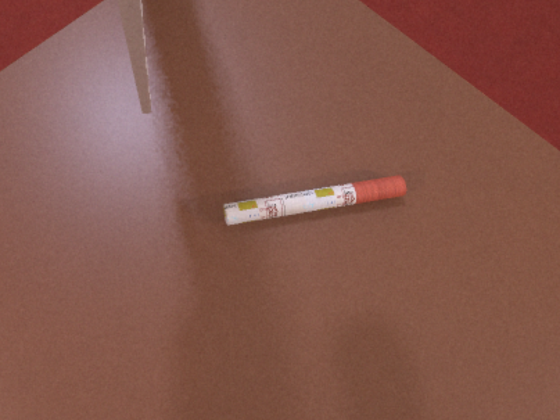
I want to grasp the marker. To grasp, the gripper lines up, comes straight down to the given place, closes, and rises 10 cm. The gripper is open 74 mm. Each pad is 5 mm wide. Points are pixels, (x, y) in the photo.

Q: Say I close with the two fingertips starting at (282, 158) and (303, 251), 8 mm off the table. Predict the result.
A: It's held firmly, and lifts cleanly.
